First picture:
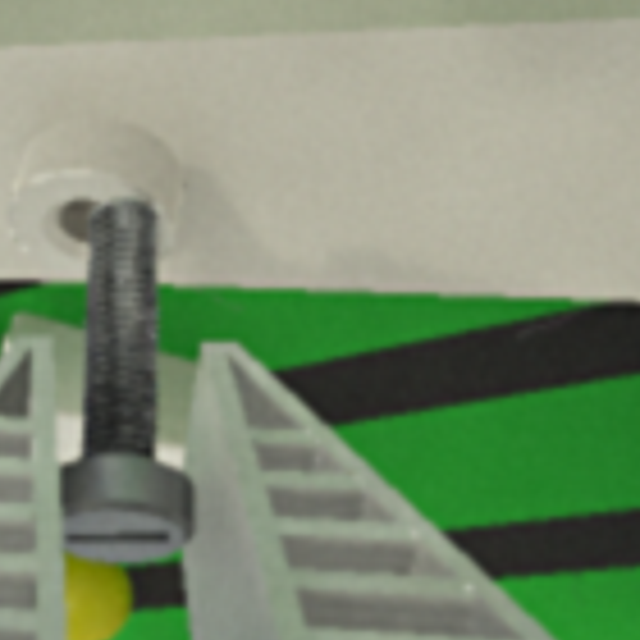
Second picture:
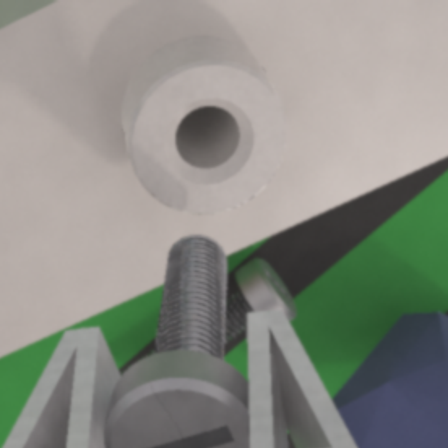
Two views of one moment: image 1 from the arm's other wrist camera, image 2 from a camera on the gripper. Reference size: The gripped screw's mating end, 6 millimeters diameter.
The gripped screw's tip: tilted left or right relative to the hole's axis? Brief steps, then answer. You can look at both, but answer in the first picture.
Tip at (123, 217)
30 mm back along its center line: (116, 537)
If it were straight, that would be at (48, 512)
The difference has a component of 73.3 px right
At about 13.47 px/mm, that's 73.3 / 13.47 = 5.4 mm
Its back end leans asin(5.4 / 30) = 10° that way, so its tip points left
Answer: left
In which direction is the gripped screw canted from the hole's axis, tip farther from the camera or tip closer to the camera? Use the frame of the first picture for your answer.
closer
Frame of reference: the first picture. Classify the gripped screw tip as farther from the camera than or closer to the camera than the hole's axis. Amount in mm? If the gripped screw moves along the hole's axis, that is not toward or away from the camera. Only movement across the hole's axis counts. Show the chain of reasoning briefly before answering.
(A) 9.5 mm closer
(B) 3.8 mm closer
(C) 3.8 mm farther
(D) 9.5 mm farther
The first picture: tip at (123, 217), hole at (87, 230)
The second picture: tip at (197, 260), hole at (209, 142)
Let g be the gap along the axis, d the offset away from the first picture's camera, and s the offset to the right in the first picture
s ≈ 2.9 mm
In the first picture it looks -1.9 mm out along the axis: 0.76 g + 0.65 d - 0.01 s = -1.9
In the second picture it looks 9.9 mm out along the axis: 0.42 g - 0.87 d - 0.25 s = 9.9
Solving: g = 5.7 mm, d = -9.5 mm
Answer: A
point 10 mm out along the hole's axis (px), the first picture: (65, 312)
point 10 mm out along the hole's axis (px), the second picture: (227, 187)
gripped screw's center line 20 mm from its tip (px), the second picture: (187, 372)
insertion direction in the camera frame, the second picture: [-0.14, -0.60, 0.79]
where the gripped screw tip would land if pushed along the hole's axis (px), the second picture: (189, 233)
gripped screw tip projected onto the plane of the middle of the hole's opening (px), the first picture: (135, 170)
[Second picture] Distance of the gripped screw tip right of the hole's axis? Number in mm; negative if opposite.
-4.8
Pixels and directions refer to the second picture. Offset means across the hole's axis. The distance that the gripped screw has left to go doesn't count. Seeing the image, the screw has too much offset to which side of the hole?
The left
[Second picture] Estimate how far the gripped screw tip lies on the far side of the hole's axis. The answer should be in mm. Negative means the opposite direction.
8.6
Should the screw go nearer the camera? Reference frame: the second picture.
Yes
